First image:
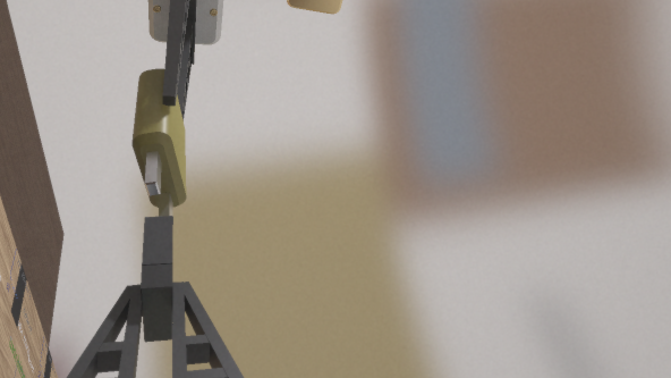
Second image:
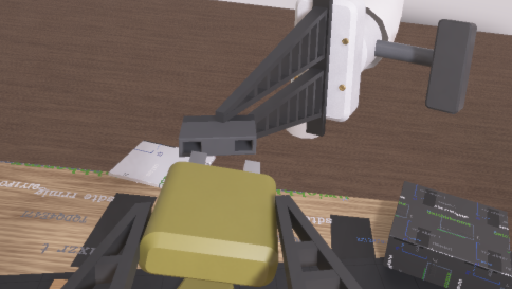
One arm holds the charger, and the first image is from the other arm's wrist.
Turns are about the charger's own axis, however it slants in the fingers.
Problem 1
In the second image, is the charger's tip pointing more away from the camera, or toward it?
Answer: away

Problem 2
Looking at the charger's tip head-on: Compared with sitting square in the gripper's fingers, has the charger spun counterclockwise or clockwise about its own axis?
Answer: counterclockwise

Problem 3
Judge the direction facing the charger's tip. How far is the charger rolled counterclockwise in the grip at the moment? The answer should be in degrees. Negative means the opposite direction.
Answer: 11
